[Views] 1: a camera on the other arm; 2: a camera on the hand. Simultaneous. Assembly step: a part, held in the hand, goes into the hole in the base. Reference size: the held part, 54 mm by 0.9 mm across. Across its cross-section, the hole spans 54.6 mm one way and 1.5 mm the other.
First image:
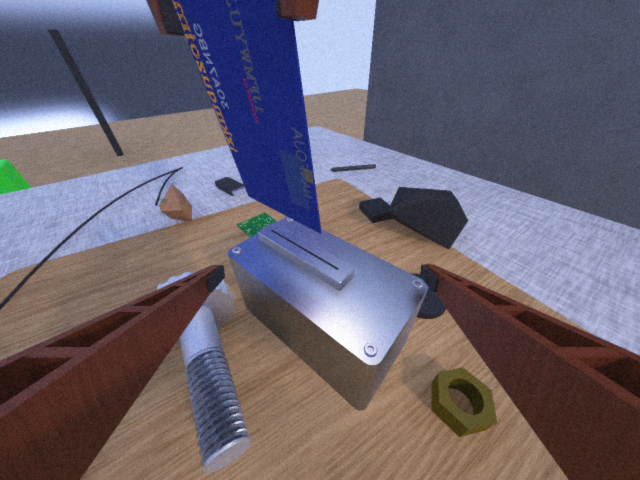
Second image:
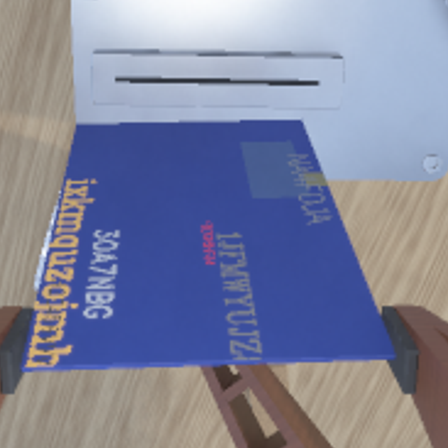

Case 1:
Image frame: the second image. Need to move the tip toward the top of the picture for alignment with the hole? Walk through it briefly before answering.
Tip at (189, 122), hole at (217, 81)
Gap along the axis ≈ 23.9 mm
Pushed straight in, it lands at (190, 101)
Its miss has a component of 19.9 px toward the bottom of the picture
Scale that way ≈ 3.72 px/mm
Offset = 19.9 / 3.72 = 5.3 mm
Answer: yes
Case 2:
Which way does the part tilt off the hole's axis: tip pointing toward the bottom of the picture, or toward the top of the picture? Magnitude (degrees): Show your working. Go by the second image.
Tip at (189, 122)
50 mm back along its center line: (199, 232)
If it were straight, that would be at (188, 190)
The difference has a component of 43.3 px toward the bottom of the picture
At about 5.16 px/mm, that's 43.3 / 5.16 = 8.4 mm
Its back end leans asin(8.4 / 50) = 10° that way, so its tip points toward the top of the picture
Answer: up, 10 degrees
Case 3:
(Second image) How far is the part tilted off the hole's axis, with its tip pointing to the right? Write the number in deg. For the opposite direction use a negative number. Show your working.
Tip at (189, 122)
50 mm back along its center line: (199, 232)
If it were straight, that would be at (188, 190)
The difference has a component of 10.1 px to the right
At about 5.51 px/mm, that's 10.1 / 5.51 = 1.8 mm
Its back end leans asin(1.8 / 50) = 2° that way, so its tip points to the left
Answer: -2
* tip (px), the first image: (281, 213)
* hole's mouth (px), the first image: (301, 247)
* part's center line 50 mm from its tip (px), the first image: (252, 112)
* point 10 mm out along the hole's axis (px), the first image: (300, 234)
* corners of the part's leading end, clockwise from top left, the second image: (82, 123), (296, 119), (295, 122), (82, 126)
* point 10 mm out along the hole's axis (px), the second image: (219, 89)
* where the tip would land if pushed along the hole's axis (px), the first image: (286, 247)
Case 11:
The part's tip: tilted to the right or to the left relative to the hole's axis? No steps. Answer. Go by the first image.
right
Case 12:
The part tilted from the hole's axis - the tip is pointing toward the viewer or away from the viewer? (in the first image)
away
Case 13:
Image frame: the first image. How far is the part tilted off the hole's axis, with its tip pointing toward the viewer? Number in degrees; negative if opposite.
-8
